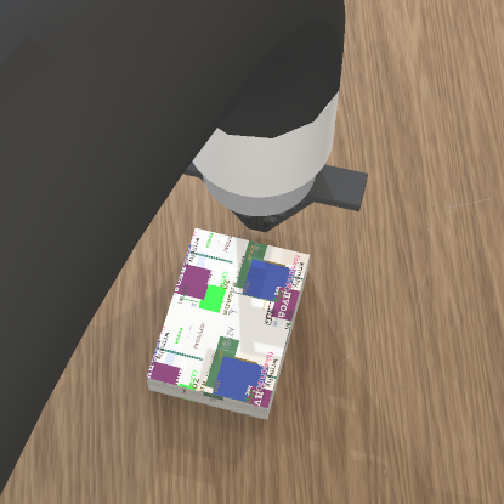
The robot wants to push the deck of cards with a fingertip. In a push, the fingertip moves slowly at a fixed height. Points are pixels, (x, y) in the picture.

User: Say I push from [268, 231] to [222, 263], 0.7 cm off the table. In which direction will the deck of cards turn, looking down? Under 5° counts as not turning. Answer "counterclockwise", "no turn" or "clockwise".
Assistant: counterclockwise

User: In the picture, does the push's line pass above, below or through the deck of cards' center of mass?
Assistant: Above it

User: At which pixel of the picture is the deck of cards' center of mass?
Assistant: [230, 321]

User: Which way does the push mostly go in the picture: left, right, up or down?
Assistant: left
